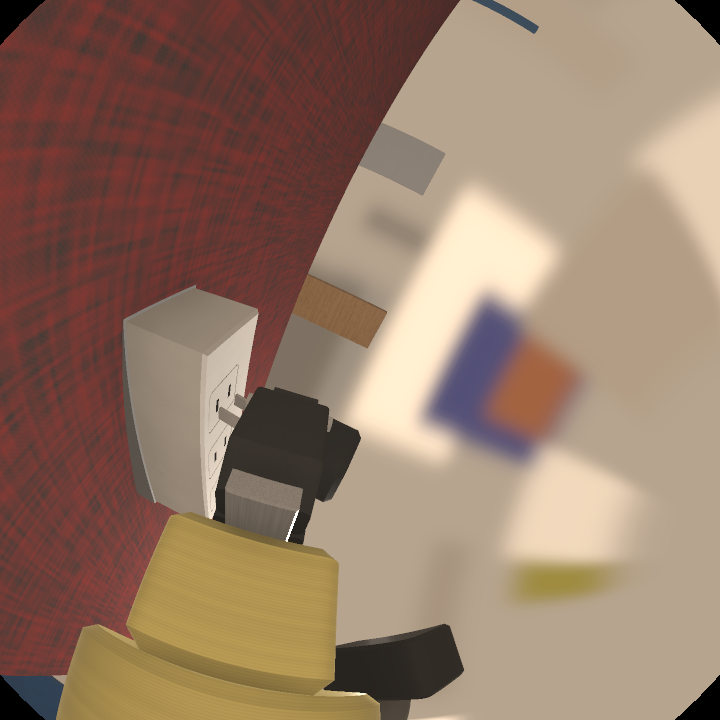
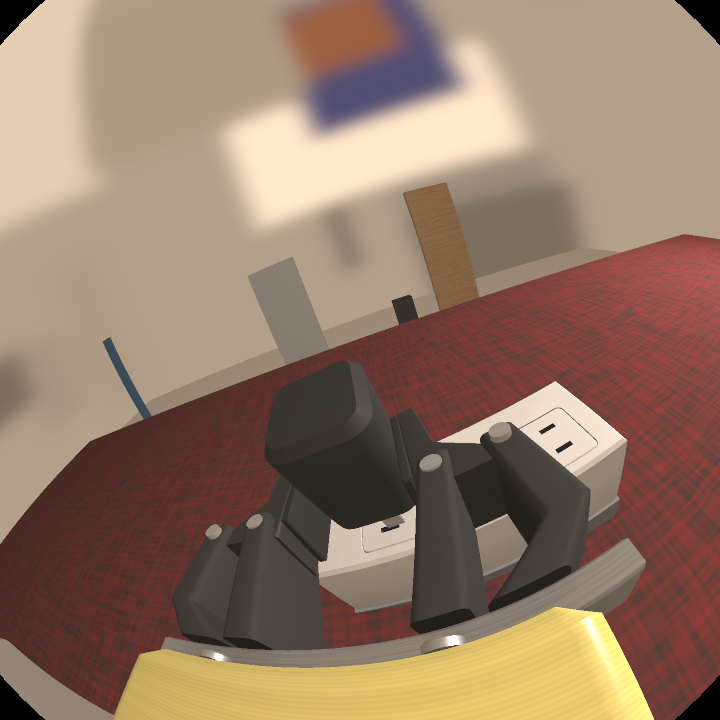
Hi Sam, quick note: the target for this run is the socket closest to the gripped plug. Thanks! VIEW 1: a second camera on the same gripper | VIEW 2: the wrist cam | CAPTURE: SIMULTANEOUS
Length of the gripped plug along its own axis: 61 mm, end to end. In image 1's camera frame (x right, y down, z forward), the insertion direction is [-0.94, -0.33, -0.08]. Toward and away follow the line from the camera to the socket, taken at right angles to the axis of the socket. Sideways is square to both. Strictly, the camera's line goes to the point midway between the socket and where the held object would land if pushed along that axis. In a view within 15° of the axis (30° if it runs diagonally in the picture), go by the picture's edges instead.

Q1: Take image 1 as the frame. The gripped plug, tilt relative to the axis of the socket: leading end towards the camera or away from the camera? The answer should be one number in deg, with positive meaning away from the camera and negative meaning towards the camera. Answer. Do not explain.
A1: 8
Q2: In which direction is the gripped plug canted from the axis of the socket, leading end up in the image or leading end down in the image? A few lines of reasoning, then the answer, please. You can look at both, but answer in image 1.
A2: Leading end at [227, 405]
50 mm back along its center line: [323, 457]
If it were straight, that would be at [329, 442]
The difference has a component of 16.2 px down in the image
At about 2.24 px/mm, that's 16.2 / 2.24 = 7.2 mm
Its back end leans asin(7.2 / 50) = 8° that way, so its leading end points up in the image
Final answer: up
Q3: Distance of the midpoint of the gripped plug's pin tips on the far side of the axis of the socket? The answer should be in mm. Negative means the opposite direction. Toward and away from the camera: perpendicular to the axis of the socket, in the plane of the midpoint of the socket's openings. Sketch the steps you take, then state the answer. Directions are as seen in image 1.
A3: Image 1: leading end at [227, 405], socket at [223, 397]
Image 2: leading end at [393, 509], socket at [388, 515]
Let g be the gap along the axis, d the offset away from image 1's camera, and s the offset downward in image 1
s ≈ 2.5 mm
In image 1 it looks 2.9 mm out along the axis: 0.95 g + 0.3 d = 2.9
In image 2 it looks 2.9 mm across the axis (right is positive): 0.89 d + 0.45 s = 2.9
Solving: g = 2.4 mm, d = 2.0 mm
Final answer: 2.0
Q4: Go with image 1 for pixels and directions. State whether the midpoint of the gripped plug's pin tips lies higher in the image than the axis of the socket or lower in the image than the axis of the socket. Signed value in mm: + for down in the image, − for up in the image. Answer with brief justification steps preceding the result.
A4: Leading end at [227, 405], socket at [223, 397]
Gap along the axis ≈ 2.4 mm
Pushed straight in, it lands at [222, 403]
Its miss has a component of 5.4 px down in the image
Scale that way ≈ 2.16 px/mm
Offset = 5.4 / 2.16 = 2.5 mm
Final answer: 2.5
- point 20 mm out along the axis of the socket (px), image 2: [366, 484]
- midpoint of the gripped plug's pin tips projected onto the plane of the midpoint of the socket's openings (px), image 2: [396, 513]
